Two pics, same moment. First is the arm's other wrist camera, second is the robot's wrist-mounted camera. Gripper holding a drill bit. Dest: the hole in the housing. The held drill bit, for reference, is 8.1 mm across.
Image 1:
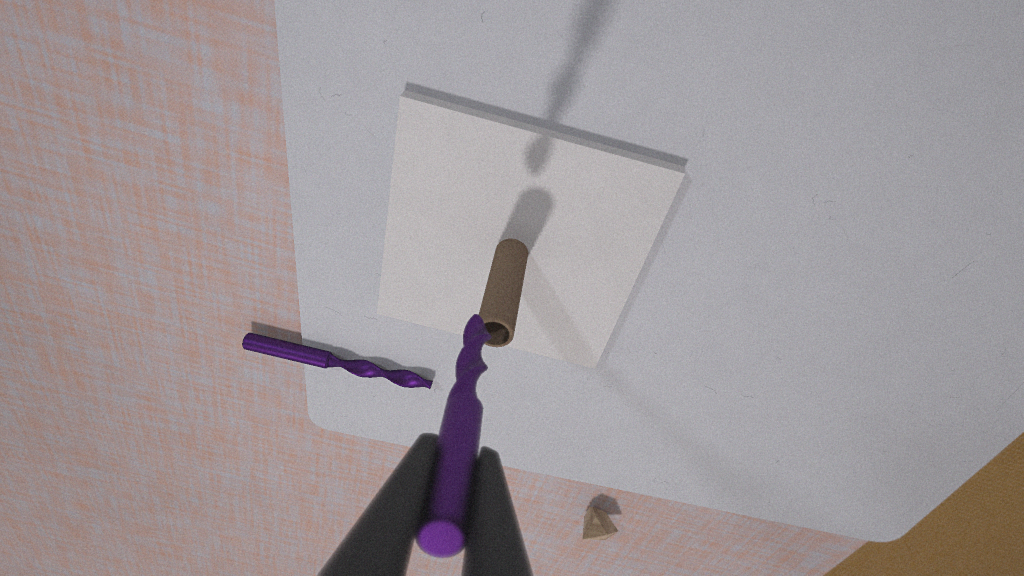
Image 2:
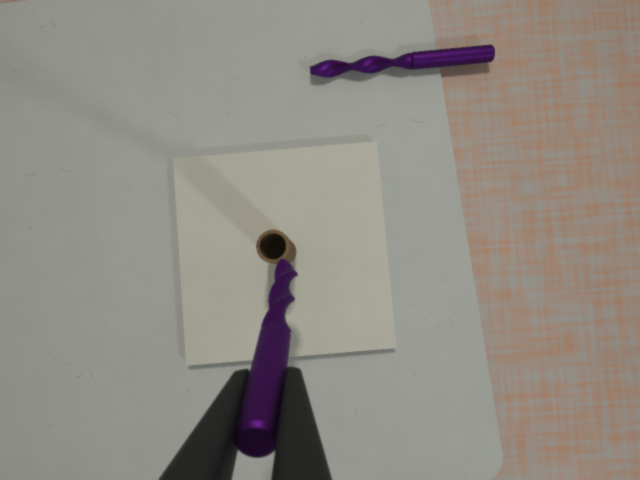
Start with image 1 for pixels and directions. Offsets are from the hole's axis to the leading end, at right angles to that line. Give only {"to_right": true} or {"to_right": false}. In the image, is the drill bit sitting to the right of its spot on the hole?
{"to_right": false}
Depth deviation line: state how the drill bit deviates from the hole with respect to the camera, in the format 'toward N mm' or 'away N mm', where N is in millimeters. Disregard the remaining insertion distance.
toward 8.6 mm
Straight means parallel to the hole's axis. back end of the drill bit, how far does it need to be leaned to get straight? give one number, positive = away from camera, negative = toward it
+21°
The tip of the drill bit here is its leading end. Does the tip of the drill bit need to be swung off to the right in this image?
Yes.
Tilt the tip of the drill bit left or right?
Right
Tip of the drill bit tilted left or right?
Left
